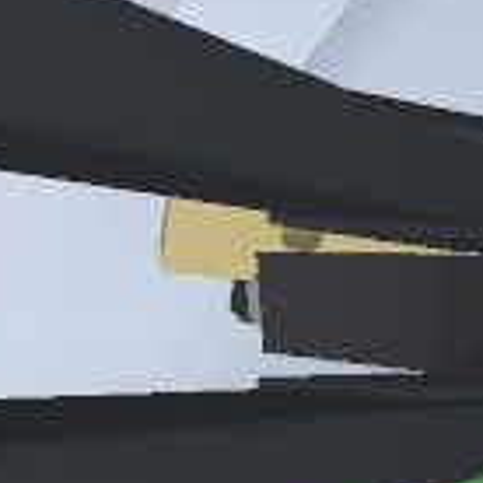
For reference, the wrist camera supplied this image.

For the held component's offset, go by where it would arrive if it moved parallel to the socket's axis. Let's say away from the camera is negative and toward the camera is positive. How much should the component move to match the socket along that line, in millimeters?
+2.5 mm

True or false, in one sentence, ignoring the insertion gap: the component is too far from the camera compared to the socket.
True, it is too far from the camera.

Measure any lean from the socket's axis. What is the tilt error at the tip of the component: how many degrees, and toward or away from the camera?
10° away from the camera

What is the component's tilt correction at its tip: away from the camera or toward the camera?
The tip needs 10° toward the camera.

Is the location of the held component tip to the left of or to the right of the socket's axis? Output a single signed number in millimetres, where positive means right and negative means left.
-6.6

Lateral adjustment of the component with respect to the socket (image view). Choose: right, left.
Right

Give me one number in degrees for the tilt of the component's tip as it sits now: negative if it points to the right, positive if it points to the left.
+22°

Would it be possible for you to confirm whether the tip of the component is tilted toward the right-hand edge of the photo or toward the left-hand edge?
It is tilted toward the left-hand edge.

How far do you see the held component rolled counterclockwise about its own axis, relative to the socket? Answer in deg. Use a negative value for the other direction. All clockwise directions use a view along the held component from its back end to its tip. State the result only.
8

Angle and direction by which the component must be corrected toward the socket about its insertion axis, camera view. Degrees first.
8° clockwise

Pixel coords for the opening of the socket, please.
(304, 227)

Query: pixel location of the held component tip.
(266, 298)

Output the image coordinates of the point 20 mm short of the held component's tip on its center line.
(344, 304)

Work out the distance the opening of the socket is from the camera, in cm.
20.4 cm

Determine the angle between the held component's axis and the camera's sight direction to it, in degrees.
22

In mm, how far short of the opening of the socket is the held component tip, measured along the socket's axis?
Unclear when looking along the axis: about 13 to 34 mm. A look from the side would settle it.

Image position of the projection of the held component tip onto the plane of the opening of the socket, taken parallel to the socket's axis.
(254, 252)

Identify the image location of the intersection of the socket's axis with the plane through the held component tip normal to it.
(321, 270)
